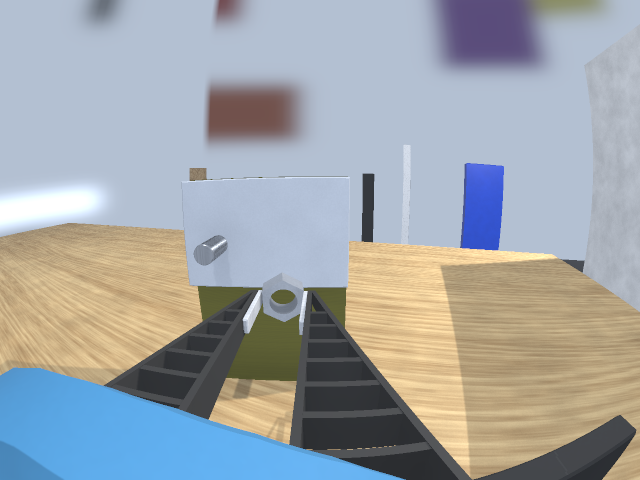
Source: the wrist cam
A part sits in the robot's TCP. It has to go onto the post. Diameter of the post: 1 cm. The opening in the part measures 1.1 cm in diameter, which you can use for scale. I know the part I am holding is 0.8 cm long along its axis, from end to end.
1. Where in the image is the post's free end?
(203, 255)
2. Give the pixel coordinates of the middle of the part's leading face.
(283, 292)
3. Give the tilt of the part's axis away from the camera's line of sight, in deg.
26
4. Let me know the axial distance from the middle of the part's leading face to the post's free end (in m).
0.0068
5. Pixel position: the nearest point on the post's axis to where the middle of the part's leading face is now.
(197, 259)
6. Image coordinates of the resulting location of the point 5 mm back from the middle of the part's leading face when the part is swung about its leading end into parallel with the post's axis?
(281, 297)
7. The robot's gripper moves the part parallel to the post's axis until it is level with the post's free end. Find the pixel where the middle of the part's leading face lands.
(284, 286)
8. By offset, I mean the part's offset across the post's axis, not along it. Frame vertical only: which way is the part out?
Toward the bottom
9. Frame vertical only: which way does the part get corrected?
Toward the top
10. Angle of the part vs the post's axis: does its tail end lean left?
No
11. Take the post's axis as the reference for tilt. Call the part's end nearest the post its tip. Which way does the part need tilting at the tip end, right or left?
Right
